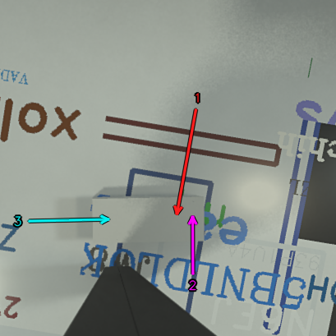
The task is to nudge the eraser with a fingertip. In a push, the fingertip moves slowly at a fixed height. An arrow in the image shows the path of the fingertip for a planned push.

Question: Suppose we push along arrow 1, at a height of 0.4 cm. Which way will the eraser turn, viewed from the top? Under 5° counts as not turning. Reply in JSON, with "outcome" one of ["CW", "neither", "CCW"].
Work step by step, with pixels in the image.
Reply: The push goes from (195, 109) to (176, 213).
In the image, it goes mostly down.
The center of mass is at (146, 218).
The push's line passes right of the center of mass.
Pushing down, right of the center of mass, turns it clockwise.
Answer: {"outcome": "CW"}
